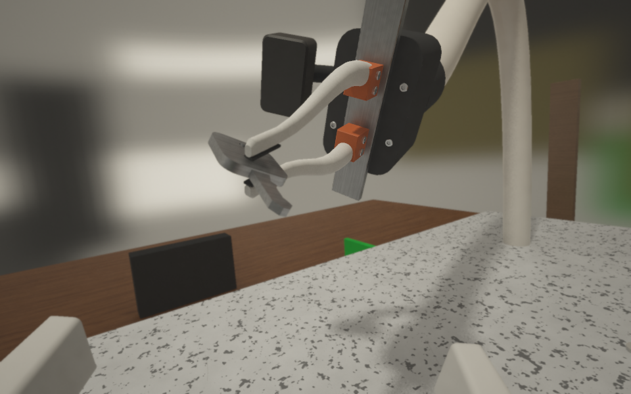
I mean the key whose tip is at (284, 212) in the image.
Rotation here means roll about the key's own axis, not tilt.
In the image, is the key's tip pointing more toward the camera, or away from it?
toward
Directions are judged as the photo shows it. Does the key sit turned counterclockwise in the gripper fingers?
no
